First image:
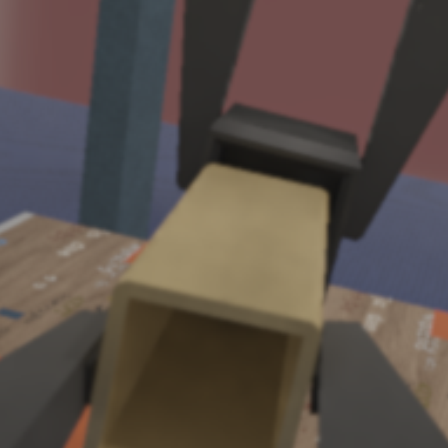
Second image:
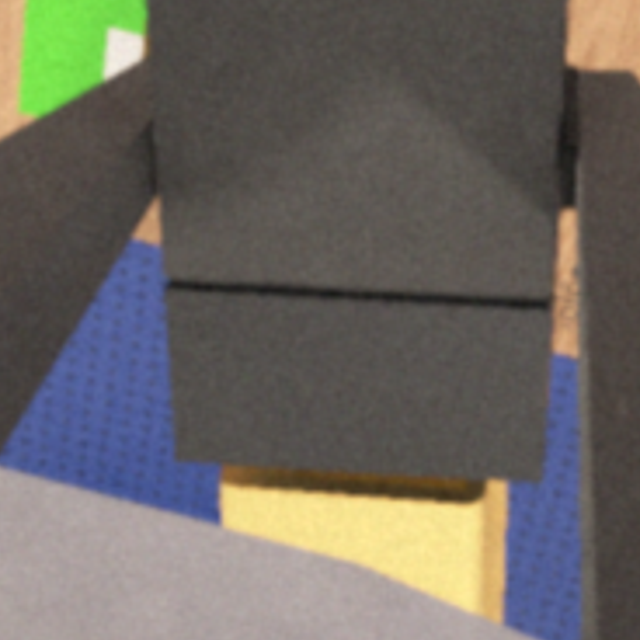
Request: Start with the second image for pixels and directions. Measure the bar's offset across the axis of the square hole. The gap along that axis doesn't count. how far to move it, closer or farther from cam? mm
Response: closer, 1.9 mm
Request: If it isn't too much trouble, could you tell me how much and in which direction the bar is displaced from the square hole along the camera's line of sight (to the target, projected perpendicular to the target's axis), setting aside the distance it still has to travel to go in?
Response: 1.9 mm away from the camera
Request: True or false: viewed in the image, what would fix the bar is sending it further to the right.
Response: True
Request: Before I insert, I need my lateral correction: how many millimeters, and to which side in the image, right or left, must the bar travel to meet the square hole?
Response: 1.6 mm, right
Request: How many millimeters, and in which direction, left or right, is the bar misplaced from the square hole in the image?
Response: 1.6 mm, left
